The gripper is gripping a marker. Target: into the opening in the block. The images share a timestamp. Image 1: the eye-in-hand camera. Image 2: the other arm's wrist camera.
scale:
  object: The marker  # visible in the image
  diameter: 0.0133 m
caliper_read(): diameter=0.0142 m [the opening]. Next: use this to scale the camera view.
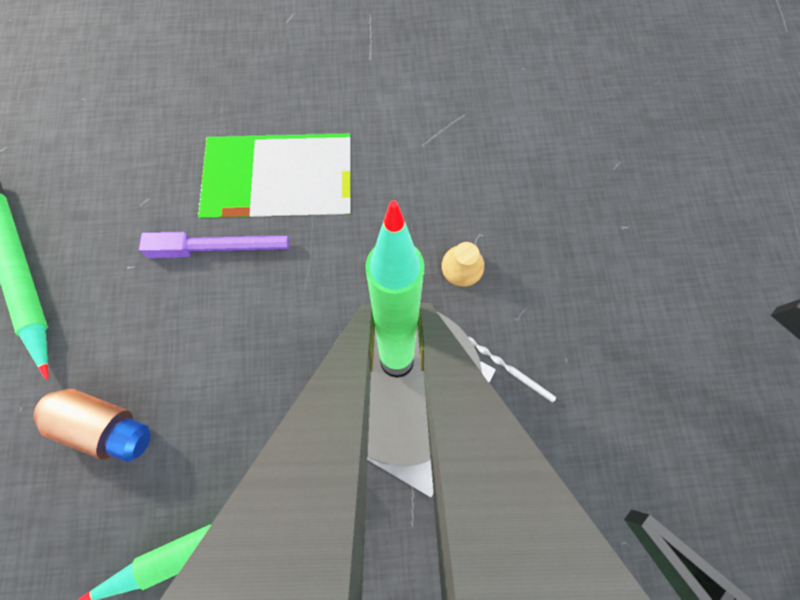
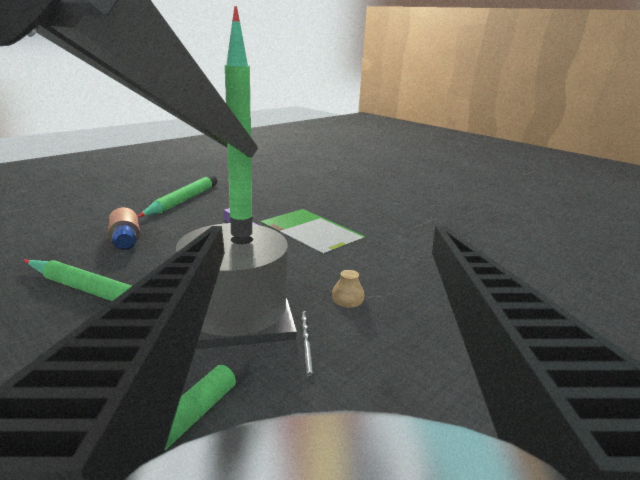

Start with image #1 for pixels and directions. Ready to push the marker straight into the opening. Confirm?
Yes. It's lined up and straight, so push it straight in.

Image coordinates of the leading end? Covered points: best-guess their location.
[396, 359]

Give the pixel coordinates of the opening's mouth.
[397, 361]

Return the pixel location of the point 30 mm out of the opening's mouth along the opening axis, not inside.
[397, 343]

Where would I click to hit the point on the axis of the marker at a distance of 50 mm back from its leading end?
[396, 324]

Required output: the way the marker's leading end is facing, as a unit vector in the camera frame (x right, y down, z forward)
[0.00, 0.33, 0.94]

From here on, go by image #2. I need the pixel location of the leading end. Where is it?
[241, 234]

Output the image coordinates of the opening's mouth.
[241, 239]

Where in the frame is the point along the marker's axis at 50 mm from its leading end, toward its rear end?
[239, 154]

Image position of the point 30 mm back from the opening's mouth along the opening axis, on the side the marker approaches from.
[240, 193]

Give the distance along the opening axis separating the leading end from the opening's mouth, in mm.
3.4 mm

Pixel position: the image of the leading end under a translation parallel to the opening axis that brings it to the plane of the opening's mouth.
[241, 239]

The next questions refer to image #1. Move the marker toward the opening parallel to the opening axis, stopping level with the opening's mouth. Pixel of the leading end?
[396, 361]

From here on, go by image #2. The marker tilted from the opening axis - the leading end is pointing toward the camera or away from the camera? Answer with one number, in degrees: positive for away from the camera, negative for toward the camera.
-0.2

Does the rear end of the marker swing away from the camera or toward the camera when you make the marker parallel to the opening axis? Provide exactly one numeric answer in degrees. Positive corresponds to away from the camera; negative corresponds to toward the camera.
-0.2
